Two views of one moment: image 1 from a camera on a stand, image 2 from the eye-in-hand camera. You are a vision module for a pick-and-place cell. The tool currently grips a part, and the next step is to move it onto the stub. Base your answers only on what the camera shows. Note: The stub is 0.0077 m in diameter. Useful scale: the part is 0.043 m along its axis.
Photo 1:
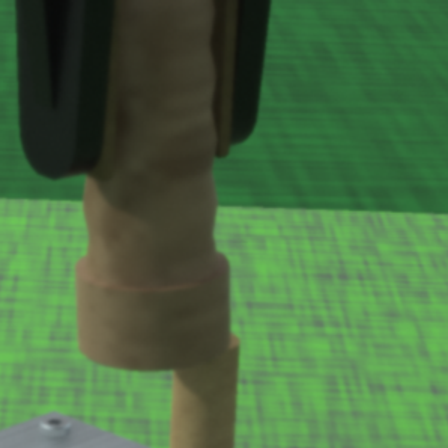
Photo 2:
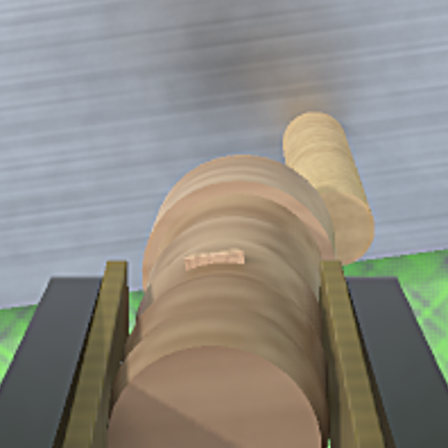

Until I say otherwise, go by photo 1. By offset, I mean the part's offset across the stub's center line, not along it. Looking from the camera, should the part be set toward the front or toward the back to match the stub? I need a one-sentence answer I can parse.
It should be set toward the back.
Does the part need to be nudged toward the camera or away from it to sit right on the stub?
Away from it
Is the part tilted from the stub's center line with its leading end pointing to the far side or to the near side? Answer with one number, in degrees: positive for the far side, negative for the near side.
1
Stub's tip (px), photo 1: (207, 339)
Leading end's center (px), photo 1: (154, 344)
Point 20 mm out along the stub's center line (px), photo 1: (216, 176)
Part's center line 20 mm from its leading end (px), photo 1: (149, 177)
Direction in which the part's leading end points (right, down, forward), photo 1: [0.04, 0.94, 0.34]
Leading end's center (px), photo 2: (244, 242)
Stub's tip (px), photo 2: (335, 229)
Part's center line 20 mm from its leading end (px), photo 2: (232, 319)
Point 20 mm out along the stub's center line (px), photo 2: (355, 310)
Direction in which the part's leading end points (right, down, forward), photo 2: [0.06, -0.18, 0.98]
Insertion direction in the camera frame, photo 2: [0.00, -0.22, 0.98]
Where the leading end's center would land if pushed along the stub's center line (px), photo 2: (243, 236)
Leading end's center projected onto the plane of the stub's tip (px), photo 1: (153, 356)
